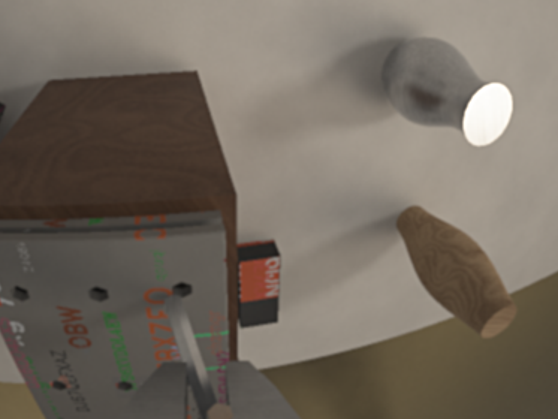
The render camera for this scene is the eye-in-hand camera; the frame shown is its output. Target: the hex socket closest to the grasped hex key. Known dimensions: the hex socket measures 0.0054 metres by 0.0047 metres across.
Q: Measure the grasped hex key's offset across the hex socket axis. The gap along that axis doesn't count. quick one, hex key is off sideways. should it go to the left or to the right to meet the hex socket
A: to the right

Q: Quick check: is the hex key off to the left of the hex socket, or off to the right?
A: It's off to the left.

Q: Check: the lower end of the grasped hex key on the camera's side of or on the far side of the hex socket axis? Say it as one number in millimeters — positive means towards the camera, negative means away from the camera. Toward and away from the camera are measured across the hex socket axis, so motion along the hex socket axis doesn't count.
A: -2

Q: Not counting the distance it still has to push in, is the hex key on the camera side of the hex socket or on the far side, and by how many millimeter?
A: On the far side, 2 mm.

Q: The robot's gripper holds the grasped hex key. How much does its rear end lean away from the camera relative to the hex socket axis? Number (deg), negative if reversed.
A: +12

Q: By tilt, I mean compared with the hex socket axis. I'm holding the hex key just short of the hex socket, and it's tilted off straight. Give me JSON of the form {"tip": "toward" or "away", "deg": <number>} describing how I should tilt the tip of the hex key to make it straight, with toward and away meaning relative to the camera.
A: {"tip": "away", "deg": 12}

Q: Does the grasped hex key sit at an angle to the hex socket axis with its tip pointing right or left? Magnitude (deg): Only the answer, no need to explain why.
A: 10 degrees left

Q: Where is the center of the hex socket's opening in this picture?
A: x=182, y=290

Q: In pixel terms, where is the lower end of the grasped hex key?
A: x=171, y=298

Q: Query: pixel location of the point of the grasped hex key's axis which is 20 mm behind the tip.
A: x=195, y=372

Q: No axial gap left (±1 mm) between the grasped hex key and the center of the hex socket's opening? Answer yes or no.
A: yes

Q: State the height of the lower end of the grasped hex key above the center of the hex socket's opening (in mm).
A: 1

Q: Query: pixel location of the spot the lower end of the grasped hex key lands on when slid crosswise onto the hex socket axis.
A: x=182, y=291

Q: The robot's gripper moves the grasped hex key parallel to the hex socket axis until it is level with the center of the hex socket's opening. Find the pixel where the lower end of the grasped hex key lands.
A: x=171, y=297
